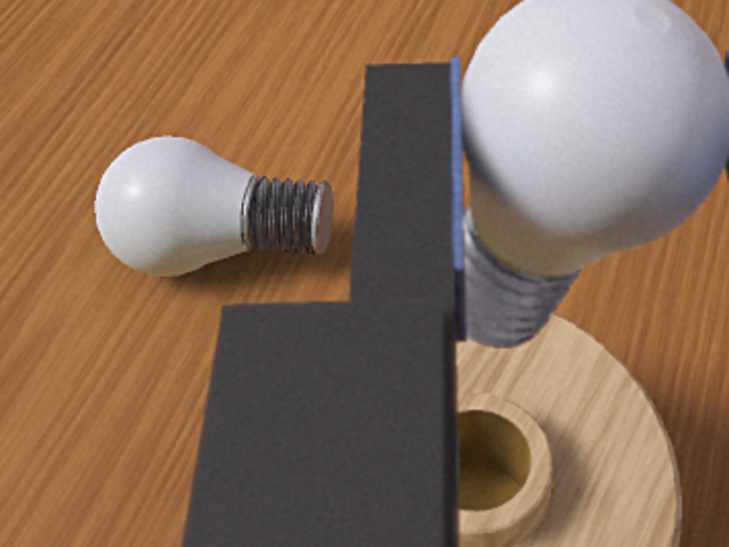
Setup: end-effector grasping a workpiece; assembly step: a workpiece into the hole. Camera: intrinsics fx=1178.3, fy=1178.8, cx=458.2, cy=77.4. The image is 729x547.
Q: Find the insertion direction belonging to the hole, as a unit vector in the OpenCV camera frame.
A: [0.02, 0.75, 0.66]
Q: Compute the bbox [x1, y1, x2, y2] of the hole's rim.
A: [419, 409, 531, 511]
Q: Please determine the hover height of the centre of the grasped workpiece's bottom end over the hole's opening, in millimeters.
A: 39 mm
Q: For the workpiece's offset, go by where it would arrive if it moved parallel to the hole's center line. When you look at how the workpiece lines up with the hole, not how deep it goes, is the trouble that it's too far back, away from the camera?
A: Yes
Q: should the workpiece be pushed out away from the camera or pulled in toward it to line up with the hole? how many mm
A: pulled in toward the camera, 1 mm
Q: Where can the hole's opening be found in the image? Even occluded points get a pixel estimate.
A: (475, 458)
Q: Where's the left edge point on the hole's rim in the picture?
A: (418, 459)
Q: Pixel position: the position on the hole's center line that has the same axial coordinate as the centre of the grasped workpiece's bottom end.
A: (471, 304)
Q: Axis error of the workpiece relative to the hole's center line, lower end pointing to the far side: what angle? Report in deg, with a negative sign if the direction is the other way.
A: +1
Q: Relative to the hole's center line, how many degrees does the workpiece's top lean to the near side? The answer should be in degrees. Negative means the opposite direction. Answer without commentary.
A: +1
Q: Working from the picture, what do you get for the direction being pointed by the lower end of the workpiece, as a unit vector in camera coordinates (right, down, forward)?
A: [-0.32, 0.70, 0.64]
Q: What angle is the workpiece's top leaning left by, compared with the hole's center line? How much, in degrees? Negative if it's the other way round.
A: -20
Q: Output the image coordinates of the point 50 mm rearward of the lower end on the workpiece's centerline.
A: (644, 31)
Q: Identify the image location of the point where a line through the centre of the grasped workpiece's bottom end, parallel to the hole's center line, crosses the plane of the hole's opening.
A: (489, 453)
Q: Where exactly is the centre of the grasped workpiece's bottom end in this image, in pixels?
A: (488, 298)
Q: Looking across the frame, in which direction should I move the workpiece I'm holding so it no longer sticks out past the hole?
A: To the left.
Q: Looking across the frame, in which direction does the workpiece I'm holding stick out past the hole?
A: To the right.
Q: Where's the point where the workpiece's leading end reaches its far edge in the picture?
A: (487, 254)
